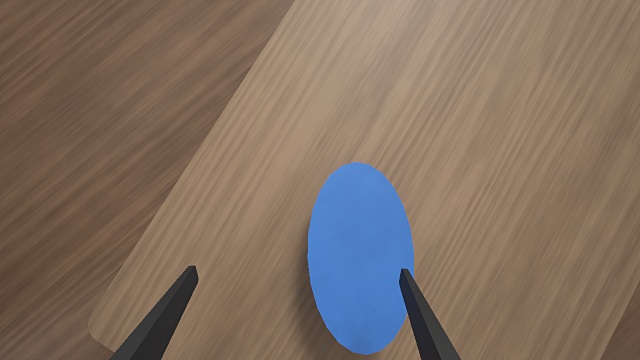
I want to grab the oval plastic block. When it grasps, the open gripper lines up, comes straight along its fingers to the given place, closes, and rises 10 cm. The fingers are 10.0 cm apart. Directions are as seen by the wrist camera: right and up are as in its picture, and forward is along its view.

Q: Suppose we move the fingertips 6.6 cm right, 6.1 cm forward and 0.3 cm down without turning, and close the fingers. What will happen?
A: A finger hits the oval plastic block on the way in.

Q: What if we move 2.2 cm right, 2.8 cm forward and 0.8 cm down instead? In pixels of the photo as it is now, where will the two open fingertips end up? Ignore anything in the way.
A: [254, 268] and [422, 271]

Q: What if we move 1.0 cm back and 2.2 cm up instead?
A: [187, 231] and [406, 234]

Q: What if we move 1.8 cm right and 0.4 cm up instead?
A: [233, 263] and [435, 266]

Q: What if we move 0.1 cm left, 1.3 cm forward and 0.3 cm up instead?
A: [205, 257] and [390, 260]

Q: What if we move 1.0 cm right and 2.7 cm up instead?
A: [217, 217] and [420, 220]

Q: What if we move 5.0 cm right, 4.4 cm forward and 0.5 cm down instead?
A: [303, 256] and [455, 258]

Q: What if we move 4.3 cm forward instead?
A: [227, 249] and [380, 251]
